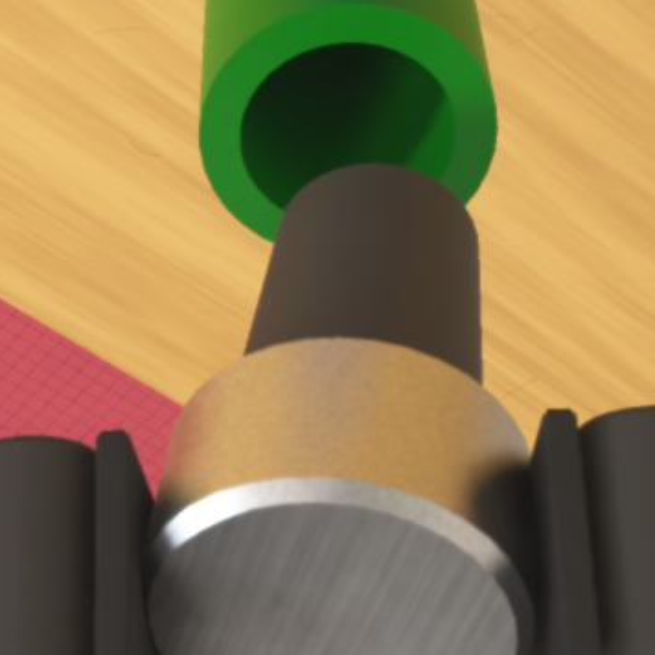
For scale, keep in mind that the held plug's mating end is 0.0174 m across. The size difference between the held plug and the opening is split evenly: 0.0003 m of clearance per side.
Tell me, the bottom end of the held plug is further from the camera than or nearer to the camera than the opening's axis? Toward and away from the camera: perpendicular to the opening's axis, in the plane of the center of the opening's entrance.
Further
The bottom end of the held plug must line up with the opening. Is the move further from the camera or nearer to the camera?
Nearer
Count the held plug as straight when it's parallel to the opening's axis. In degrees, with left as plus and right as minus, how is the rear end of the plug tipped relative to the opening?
+7°
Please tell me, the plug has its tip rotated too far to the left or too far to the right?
Too far to the right.
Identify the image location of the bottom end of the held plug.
(377, 248)
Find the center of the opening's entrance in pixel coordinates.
(347, 138)
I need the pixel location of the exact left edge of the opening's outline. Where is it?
(240, 148)
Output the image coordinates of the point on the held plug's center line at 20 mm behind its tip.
(355, 421)
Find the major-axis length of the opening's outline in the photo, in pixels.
217
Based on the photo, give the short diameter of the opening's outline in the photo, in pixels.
183
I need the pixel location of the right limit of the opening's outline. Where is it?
(456, 128)
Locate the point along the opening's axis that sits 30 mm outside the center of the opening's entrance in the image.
(364, 374)
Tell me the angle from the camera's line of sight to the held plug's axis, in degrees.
37
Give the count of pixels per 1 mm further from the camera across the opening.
10.2
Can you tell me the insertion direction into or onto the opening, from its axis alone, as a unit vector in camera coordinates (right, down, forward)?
[0.01, -0.67, 0.75]
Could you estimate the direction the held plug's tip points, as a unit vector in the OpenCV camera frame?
[0.14, -0.66, 0.73]
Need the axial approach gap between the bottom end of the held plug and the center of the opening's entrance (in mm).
13.0
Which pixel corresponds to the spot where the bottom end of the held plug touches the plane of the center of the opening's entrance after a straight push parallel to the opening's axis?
(369, 155)
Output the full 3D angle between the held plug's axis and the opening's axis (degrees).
7
